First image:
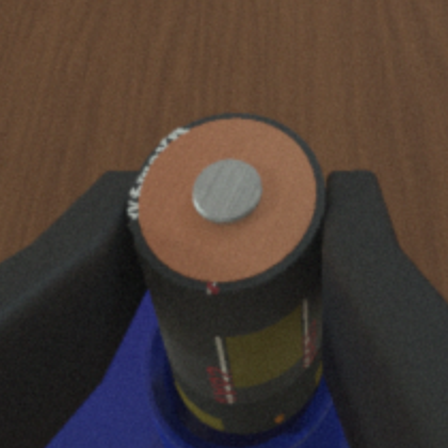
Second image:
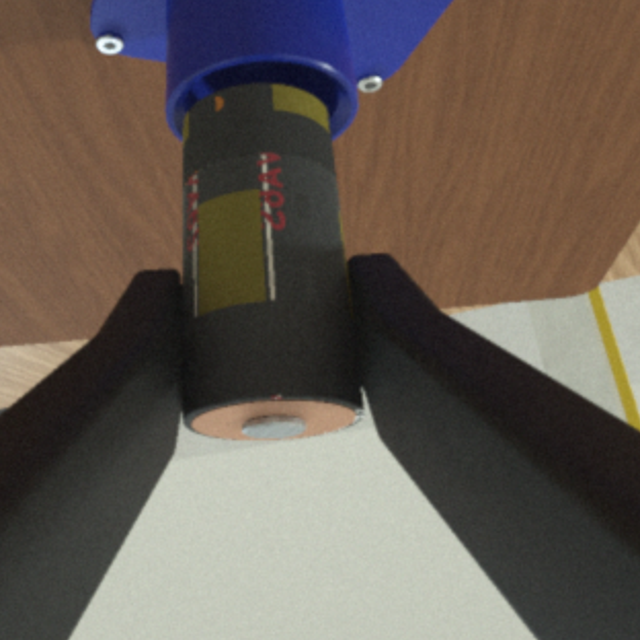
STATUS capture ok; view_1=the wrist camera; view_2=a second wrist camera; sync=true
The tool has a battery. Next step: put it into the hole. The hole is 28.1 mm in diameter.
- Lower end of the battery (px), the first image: [249, 348]
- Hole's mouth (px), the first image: [243, 350]
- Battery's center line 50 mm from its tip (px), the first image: [227, 193]
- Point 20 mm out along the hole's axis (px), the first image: [234, 300]
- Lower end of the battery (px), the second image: [256, 123]
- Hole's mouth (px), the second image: [262, 115]
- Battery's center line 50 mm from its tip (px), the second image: [273, 422]
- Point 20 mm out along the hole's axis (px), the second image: [270, 216]
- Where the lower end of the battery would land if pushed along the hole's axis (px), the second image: [255, 114]
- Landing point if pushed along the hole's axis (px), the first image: [250, 353]
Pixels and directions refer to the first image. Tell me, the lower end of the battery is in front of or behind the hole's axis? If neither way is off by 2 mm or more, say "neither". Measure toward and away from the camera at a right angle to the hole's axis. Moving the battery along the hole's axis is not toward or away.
neither
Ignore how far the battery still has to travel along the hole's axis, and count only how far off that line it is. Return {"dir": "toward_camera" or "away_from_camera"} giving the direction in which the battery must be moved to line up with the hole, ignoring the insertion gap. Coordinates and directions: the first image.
{"dir": "away_from_camera"}
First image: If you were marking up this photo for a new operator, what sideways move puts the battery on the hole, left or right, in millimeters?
Left, 1.1 mm
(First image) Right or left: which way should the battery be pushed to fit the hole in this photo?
It should be pushed to the left.
